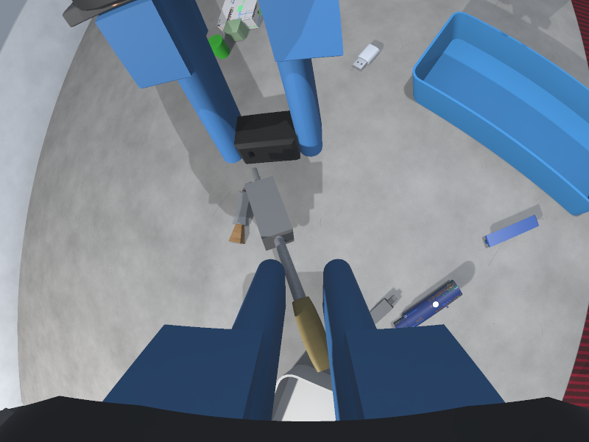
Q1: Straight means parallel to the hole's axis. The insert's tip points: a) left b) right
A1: a

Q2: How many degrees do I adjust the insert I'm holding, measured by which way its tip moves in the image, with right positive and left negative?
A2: 19°

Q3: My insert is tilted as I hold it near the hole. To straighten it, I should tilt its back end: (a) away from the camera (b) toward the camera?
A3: a

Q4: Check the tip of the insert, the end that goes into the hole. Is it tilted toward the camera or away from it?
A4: Away from it

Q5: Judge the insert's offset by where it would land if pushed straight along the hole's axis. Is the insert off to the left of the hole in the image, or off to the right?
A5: It's off to the right.
